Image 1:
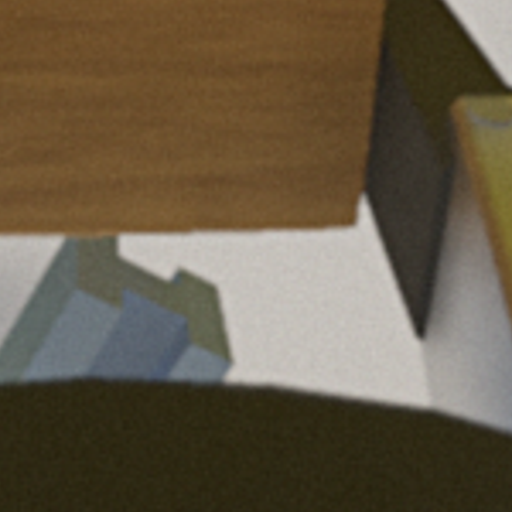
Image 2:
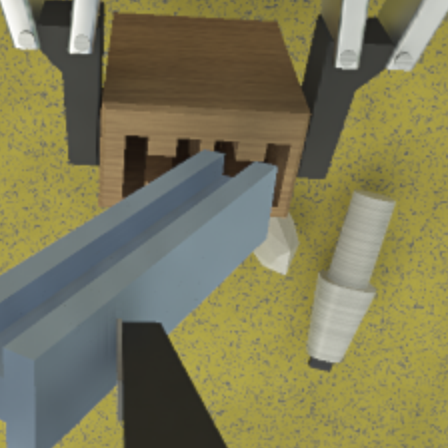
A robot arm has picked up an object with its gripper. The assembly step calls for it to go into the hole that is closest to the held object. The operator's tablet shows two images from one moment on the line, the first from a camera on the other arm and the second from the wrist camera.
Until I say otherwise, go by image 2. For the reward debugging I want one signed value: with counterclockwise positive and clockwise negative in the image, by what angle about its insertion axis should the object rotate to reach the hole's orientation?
-3°

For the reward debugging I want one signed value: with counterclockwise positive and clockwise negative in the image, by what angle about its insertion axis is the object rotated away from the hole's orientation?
3°

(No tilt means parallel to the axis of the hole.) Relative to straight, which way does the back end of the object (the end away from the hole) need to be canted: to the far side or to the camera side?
Far side

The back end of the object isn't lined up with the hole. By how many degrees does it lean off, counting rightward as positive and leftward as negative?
-25°

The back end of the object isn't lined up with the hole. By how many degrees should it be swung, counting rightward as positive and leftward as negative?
+25°

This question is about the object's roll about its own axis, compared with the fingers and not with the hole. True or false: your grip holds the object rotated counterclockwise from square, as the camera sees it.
False

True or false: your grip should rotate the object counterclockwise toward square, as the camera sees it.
True

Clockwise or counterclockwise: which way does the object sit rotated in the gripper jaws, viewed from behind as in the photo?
Clockwise

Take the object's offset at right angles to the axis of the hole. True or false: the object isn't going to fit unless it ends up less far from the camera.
False

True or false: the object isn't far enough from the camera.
True

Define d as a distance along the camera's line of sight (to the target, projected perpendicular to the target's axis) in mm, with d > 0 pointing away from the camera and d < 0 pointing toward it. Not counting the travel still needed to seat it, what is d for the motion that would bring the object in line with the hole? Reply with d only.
5.9

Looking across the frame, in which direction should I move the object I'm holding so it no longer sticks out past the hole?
To the right.
